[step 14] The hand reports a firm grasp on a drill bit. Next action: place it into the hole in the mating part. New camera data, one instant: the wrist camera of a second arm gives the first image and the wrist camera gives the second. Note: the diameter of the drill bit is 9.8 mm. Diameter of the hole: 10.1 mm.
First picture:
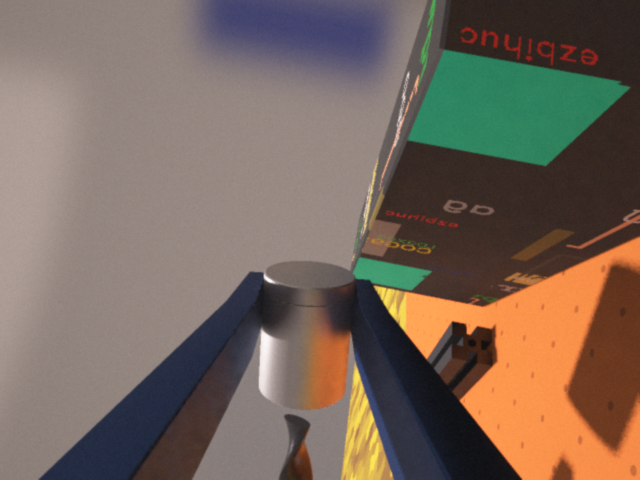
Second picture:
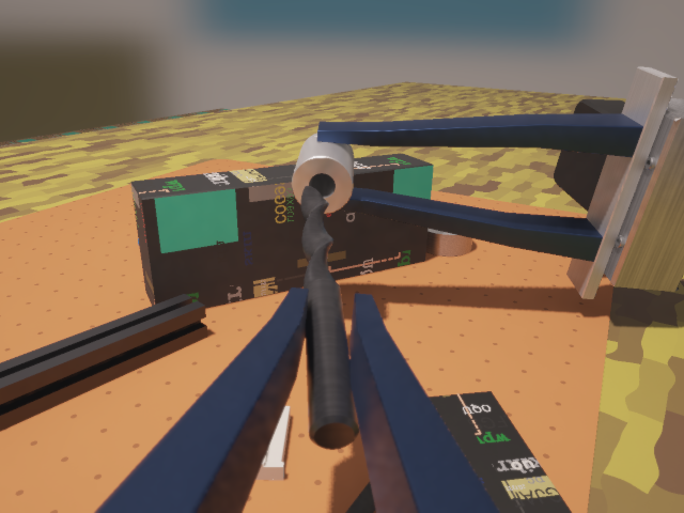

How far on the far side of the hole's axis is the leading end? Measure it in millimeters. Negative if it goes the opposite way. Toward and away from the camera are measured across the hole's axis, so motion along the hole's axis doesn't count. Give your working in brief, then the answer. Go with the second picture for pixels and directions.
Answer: The second picture: leading end at [314, 195], hole at [322, 186]
The first picture: leading end at [296, 420], hole at [302, 386]
Let g be the gap along the axis, d the offset away from the second picture's camera, and s the offset to the right in the second picture
s ≈ -2.2 mm
In the second picture it looks 3.9 mm out along the axis: 0.38 g + 0.92 d + 0.01 s = 3.9
In the first picture it looks 9.1 mm out along the axis: 0.87 g - 0.05 d + 0.49 s = 9.1
Solving: g = 11.7 mm, d = -0.6 mm
So: -0.6
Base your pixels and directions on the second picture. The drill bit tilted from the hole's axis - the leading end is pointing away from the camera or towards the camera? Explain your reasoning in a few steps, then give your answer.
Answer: Leading end at [314, 195]
50 mm back along its center line: [320, 275]
If it were straight, that would be at [300, 267]
The difference has a component of 5.3 px away from the camera
At about 3.09 px/mm, that's 5.3 / 3.09 = 1.7 mm
Its back end leans asin(1.7 / 50) = 2° that way, so its leading end points towards the camera
So: Towards
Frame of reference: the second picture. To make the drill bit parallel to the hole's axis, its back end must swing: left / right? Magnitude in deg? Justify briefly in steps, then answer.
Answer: Leading end at [314, 195]
50 mm back along its center line: [320, 275]
If it were straight, that would be at [300, 267]
The difference has a component of 22.2 px right
At about 3.62 px/mm, that's 22.2 / 3.62 = 6.1 mm
Its back end leans asin(6.1 / 50) = 7° that way, so its leading end points left
So: Left, 7°
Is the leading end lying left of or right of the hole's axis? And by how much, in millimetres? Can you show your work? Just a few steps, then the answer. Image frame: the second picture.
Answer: Leading end at [314, 195], hole at [322, 186]
Gap along the axis ≈ 11.7 mm
Pushed straight in, it lands at [316, 183]
Its miss has a component of 5.7 px left
Scale that way ≈ 2.67 px/mm
Offset = 5.7 / 2.67 = 2.1 mm
So: Left, 2.1 mm
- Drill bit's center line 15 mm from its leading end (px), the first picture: [295, 471]
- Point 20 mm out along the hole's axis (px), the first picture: [297, 451]
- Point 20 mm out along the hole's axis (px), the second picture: [318, 207]
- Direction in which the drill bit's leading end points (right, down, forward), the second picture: [-0.08, -0.54, 0.84]
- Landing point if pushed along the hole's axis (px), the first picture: [299, 382]
